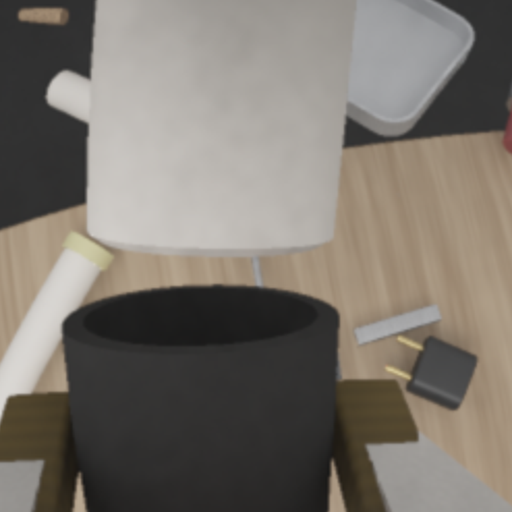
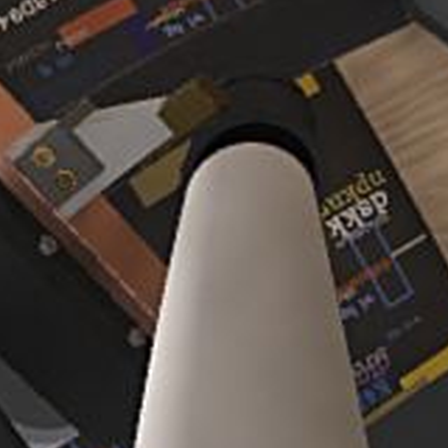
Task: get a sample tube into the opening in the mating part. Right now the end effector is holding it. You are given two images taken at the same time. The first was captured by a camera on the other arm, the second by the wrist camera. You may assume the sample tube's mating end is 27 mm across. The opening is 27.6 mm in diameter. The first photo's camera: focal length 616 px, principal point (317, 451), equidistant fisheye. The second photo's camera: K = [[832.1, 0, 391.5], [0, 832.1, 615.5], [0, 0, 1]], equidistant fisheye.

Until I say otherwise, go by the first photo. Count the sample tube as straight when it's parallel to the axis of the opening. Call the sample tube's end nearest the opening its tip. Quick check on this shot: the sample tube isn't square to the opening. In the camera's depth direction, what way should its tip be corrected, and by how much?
Toward the camera, 2°

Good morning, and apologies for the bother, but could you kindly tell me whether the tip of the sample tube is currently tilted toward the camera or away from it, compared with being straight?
Away

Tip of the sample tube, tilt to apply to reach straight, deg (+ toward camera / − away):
2°

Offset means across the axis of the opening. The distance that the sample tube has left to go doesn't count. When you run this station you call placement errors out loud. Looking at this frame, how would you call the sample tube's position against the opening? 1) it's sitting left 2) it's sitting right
2

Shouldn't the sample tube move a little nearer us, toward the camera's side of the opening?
No

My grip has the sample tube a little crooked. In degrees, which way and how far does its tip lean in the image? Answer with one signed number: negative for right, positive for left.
2°
